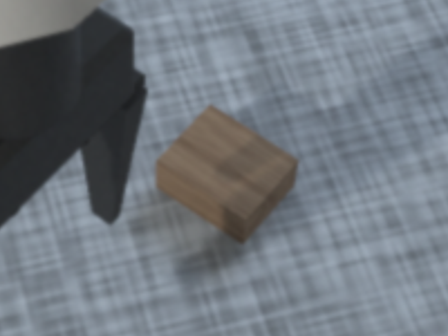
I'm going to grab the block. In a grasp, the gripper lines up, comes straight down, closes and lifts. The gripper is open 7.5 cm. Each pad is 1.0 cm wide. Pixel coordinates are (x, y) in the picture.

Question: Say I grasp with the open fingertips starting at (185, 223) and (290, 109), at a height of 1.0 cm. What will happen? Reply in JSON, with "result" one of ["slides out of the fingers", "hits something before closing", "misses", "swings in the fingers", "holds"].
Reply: {"result": "holds"}
